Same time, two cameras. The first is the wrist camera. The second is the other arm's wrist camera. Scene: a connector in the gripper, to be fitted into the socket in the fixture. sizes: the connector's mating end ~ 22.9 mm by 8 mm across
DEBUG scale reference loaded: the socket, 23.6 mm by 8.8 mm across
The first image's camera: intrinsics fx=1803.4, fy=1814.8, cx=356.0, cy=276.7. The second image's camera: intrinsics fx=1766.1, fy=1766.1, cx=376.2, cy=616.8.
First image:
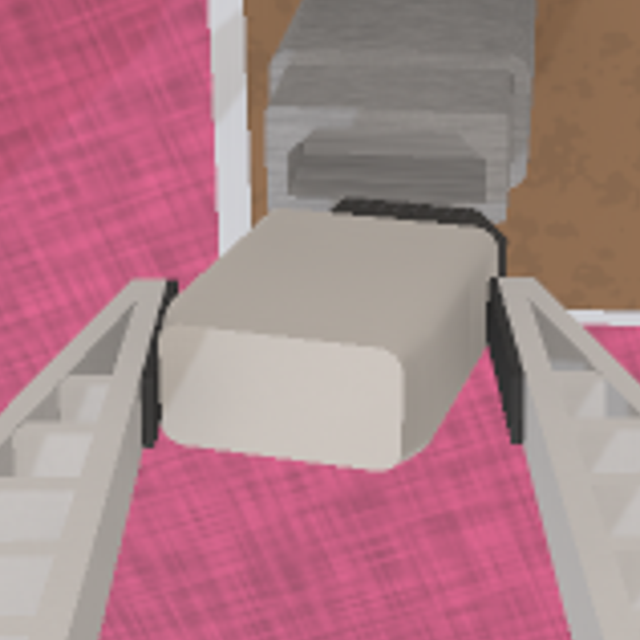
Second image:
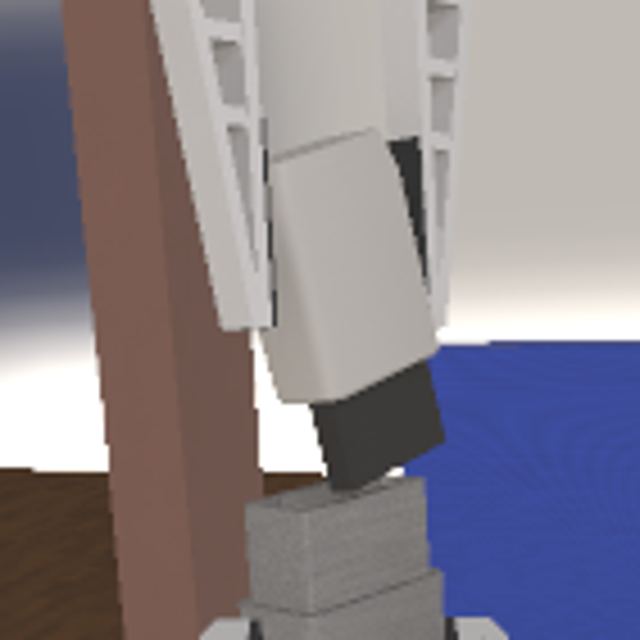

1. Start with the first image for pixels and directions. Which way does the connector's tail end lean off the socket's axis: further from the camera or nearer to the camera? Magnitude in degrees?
nearer, 3°
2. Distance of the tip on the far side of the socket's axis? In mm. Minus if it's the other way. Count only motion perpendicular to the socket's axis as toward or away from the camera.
6.2
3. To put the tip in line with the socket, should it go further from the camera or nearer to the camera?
nearer
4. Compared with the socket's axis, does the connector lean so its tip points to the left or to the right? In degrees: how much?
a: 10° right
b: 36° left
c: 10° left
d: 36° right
a
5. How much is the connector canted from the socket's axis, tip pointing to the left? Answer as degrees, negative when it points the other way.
-10
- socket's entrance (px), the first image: [386, 165]
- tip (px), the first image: [411, 235]
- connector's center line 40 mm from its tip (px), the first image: [309, 359]
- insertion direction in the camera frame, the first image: [0.11, -0.42, 0.90]
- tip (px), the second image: [382, 466]
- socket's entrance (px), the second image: [336, 490]
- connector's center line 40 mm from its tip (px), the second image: [319, 214]
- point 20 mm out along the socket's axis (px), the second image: [327, 364]
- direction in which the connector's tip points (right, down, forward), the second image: [0.23, 0.91, 0.33]
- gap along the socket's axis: 3.9 mm
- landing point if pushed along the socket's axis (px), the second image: [383, 491]
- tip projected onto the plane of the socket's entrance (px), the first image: [414, 222]
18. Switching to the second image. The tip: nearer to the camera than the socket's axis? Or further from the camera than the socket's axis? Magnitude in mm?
nearer, 2.4 mm
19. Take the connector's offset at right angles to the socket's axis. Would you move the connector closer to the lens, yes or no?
No
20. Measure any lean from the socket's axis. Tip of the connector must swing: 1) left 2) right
1
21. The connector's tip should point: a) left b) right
a
